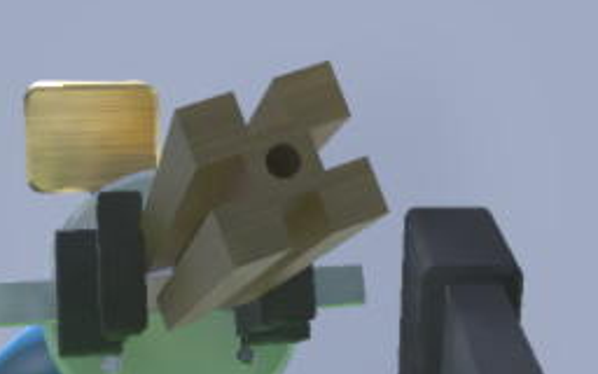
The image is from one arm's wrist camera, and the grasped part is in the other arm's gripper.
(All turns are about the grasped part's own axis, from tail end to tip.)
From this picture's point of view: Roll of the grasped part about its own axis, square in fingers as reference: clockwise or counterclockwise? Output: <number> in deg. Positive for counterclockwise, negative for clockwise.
17
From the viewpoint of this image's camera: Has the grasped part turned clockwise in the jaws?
No
